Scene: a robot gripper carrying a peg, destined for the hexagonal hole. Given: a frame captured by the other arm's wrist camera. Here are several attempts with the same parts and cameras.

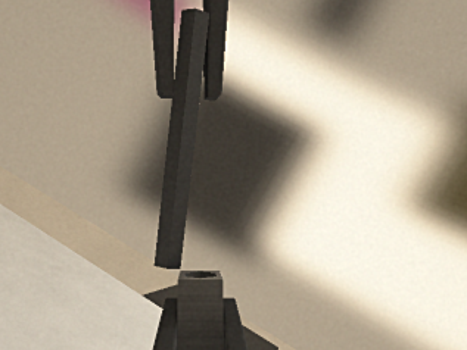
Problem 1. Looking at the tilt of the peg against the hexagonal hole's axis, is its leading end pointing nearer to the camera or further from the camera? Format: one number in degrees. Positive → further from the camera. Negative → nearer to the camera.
0
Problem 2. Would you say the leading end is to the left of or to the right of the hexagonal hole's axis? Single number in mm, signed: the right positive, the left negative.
-11
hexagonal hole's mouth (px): (200, 274)
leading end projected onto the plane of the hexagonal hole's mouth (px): (167, 271)
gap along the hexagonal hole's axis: 2 mm

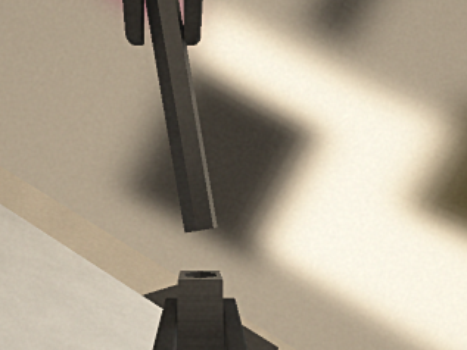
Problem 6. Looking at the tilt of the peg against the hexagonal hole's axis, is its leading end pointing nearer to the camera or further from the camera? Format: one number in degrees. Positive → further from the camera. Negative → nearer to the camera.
-4
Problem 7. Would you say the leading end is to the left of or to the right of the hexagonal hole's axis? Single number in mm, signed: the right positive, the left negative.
0
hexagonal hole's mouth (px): (200, 274)
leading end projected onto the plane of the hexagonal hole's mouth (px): (201, 281)
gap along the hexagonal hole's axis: 16 mm

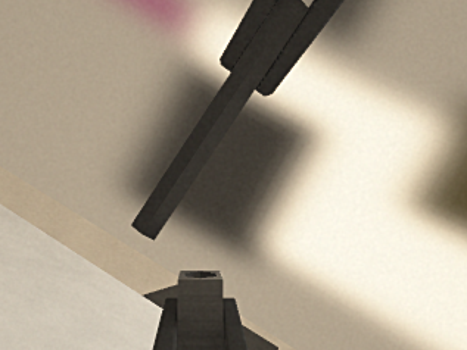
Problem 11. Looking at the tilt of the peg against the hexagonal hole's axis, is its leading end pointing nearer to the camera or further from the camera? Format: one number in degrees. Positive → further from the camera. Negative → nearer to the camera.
7
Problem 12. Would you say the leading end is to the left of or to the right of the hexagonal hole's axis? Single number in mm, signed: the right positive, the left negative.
-19
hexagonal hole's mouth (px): (200, 274)
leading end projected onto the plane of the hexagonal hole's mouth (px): (144, 275)
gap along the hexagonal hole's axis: 15 mm

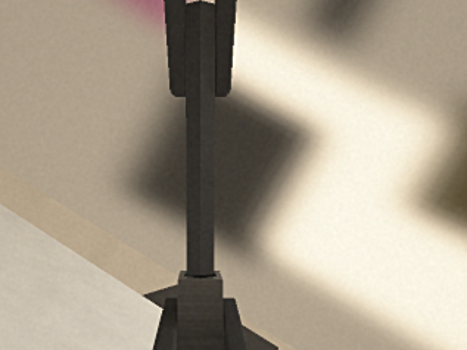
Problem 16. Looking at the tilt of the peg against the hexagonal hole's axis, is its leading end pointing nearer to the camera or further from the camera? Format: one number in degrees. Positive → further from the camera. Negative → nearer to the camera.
0
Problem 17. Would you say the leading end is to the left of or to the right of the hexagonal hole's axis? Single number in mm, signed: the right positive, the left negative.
0
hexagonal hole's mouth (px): (200, 274)
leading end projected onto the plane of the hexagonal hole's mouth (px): (200, 274)
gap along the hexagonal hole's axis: 1 mm

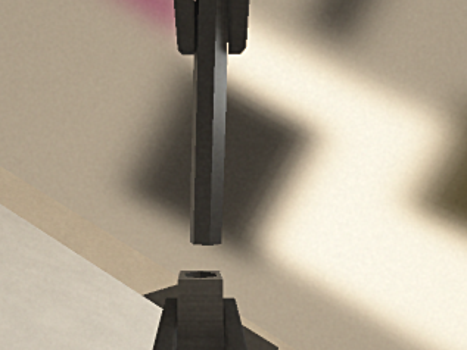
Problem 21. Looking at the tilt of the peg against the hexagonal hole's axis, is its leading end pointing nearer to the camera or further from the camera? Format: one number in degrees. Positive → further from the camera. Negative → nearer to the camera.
3
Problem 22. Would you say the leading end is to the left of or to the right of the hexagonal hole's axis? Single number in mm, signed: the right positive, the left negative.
2
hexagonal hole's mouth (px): (200, 274)
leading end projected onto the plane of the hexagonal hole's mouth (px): (205, 278)
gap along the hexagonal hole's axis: 12 mm
